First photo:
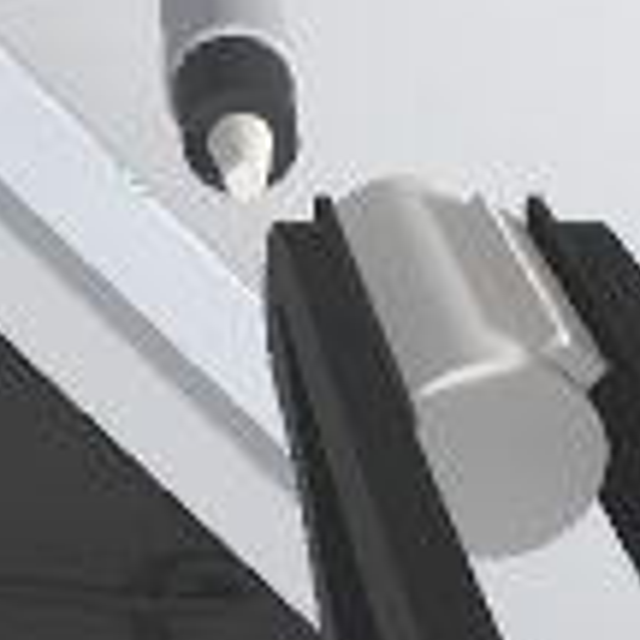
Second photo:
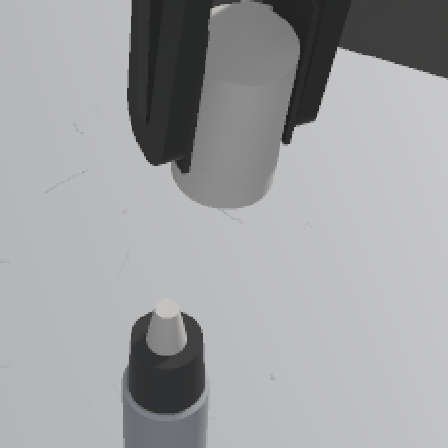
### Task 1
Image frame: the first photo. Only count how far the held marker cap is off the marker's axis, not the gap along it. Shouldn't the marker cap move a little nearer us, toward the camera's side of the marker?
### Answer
No

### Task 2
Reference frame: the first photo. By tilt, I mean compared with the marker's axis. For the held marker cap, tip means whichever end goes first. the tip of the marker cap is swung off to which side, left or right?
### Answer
left

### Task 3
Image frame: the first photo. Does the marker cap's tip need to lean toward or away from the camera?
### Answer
It needs to lean away from the camera.

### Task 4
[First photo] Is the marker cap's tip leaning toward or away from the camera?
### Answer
It's leaning toward the camera.

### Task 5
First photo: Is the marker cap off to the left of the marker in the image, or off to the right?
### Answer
It's off to the right.
